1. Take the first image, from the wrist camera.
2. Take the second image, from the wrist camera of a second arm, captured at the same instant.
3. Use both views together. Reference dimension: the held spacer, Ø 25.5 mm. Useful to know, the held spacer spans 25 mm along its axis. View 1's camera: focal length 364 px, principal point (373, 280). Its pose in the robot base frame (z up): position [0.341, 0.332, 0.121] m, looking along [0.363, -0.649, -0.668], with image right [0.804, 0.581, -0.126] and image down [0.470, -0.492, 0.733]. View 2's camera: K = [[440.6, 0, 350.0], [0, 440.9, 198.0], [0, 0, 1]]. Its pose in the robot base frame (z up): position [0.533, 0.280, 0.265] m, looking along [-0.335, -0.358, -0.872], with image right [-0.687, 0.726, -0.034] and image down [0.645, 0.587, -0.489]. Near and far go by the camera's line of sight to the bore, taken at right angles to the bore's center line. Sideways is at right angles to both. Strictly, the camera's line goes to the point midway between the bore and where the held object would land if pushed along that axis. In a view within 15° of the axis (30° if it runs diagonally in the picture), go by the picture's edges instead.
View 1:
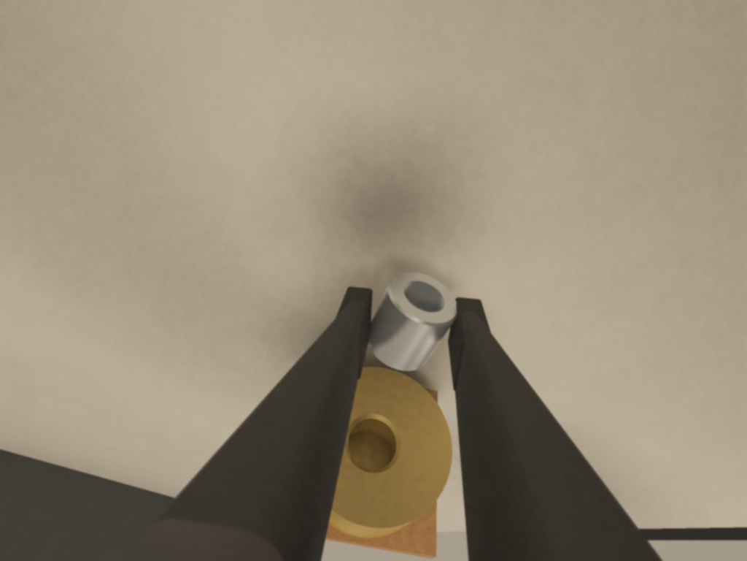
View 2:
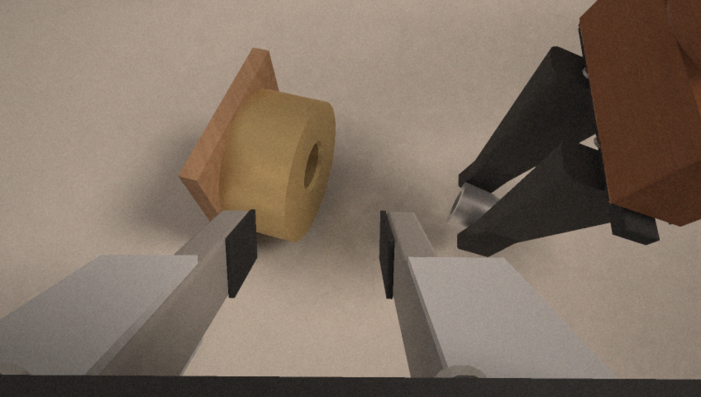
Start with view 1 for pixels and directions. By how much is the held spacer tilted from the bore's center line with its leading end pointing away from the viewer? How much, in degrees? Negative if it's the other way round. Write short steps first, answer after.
If it were straight, the held spacer would be seen about 34° from end-on
It's seen about 44° from end-on
Its rear end leans 44 - 34 = 10° away from the viewer, so its leading end points toward the viewer
So: -10

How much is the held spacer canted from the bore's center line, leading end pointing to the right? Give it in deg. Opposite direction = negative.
-4

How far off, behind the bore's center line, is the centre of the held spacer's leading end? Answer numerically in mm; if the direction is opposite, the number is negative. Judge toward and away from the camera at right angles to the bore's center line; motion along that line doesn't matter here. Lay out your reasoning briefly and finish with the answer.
View 1: leading end at (398, 342), bore at (373, 441)
View 2: leading end at (455, 202), bore at (313, 166)
Let g be the gap along the axis, d the offset away from view 1's camera, and s the offset to the right in view 1
s ≈ -8.2 mm
In view 1 it looks 35.1 mm out along the axis: 0.34 g + 0.94 d + 0.05 s = 35.1
In view 2 it looks 82.4 mm out along the axis: 0.96 g + 0.18 d - 0.2 s = 82.4
Solving: g = 82.6 mm, d = 7.9 mm
So: 7.9
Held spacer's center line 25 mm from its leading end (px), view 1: (423, 296)
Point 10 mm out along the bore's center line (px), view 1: (376, 435)
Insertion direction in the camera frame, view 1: [-0.17, 0.65, 0.74]
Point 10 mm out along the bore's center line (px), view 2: (330, 170)
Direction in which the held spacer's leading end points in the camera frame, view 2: [-0.91, -0.41, 0.09]
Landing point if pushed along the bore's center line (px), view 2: (318, 169)
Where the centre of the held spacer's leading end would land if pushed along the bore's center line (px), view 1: (366, 420)

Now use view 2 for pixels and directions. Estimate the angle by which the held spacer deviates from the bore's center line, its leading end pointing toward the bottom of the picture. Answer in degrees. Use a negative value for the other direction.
-10

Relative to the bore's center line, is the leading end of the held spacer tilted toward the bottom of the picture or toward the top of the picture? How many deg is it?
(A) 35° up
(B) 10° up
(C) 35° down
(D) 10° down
B

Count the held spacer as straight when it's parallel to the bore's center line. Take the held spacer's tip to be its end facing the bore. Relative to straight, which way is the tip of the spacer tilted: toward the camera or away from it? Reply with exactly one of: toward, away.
toward

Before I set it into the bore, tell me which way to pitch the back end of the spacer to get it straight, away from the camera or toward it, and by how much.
Toward the camera by 4°
